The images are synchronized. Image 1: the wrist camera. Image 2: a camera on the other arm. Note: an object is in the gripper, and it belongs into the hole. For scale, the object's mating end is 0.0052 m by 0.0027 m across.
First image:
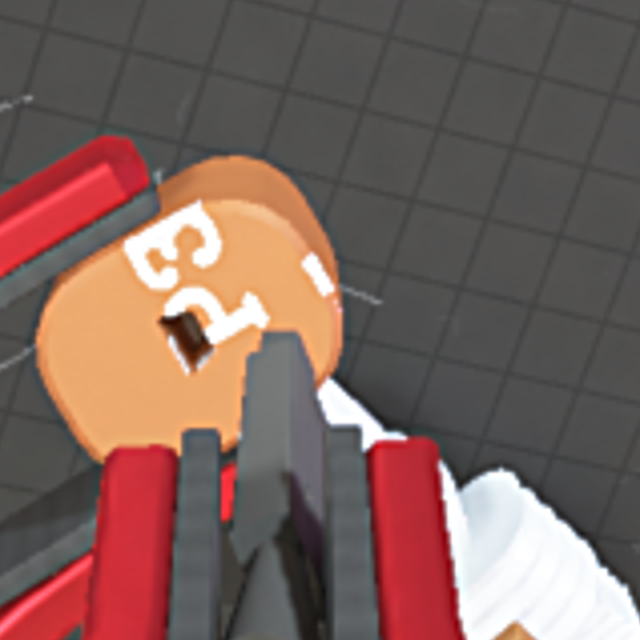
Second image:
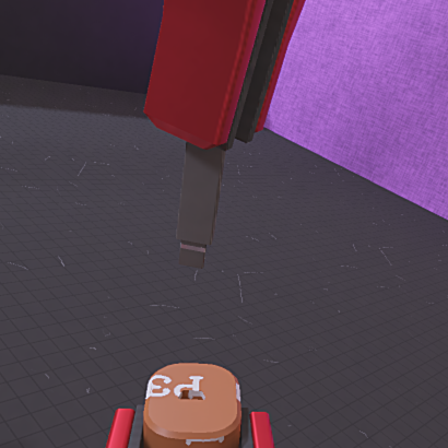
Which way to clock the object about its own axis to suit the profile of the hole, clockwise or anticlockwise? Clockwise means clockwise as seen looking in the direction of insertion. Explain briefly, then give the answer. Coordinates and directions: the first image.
Across its tip, its midline runs from (272, 363) to (307, 350)
Matched to the hole, that would run from (273, 366) to (306, 348)
So it's rolled about 9° clockwise
So: anticlockwise
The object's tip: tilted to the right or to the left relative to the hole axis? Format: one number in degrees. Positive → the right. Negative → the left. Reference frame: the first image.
1
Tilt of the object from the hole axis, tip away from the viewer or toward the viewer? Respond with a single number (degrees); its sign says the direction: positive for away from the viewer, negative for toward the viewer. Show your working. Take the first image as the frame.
If it were straight, the object would be seen about 17° from end-on
It's seen about 23° from end-on
Its back end leans 23 - 17 = 6° away from the viewer, so its tip points toward the viewer
So: -6
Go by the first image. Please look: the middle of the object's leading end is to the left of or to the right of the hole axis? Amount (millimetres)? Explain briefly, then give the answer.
Tip at (290, 357), hole at (188, 338)
Gap along the axis ≈ 25.2 mm
Pushed straight in, it lands at (287, 265)
Its miss has a component of 94.8 px to the right
Scale that way ≈ 12.02 px/mm
Offset = 94.8 / 12.02 = 7.9 mm
So: 7.9 mm right
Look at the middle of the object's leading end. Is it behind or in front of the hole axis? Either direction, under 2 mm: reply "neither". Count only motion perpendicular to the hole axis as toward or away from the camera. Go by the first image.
in front
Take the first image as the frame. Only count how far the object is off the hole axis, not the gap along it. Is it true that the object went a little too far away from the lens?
No
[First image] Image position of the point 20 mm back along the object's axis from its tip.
(283, 486)
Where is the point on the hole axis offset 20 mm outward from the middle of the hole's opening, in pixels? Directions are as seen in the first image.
(178, 419)
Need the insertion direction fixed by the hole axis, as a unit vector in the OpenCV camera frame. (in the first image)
[-0.08, -0.04, 1.00]
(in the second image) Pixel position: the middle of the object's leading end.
(191, 263)
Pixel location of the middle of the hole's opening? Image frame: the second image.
(191, 394)
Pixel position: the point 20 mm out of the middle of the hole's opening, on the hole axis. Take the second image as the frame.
(195, 309)
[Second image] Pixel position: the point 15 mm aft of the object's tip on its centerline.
(200, 196)
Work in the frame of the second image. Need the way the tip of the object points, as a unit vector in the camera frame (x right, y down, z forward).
[-0.15, 0.88, 0.45]
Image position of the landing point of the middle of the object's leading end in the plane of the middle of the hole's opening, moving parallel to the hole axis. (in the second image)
(187, 366)
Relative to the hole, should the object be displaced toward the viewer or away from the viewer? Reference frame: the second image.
Toward the viewer
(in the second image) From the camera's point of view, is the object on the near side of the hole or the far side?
The far side.
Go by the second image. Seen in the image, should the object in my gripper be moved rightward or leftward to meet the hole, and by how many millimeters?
Rightward, 1.1 mm
